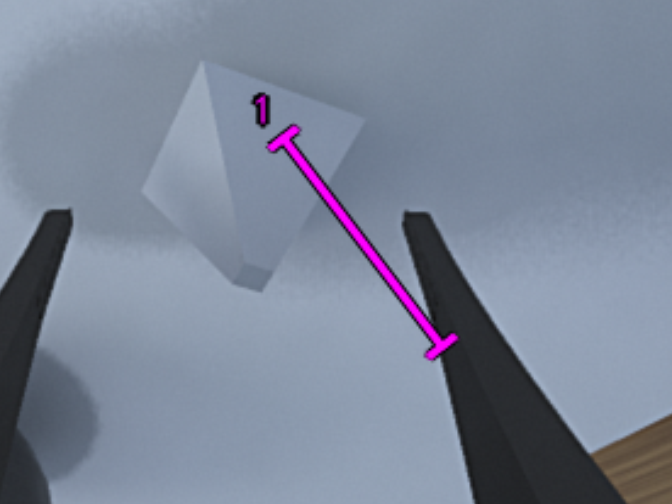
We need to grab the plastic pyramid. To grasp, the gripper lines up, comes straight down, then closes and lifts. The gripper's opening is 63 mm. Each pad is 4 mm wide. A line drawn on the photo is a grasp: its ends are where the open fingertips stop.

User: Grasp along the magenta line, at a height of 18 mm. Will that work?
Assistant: No.
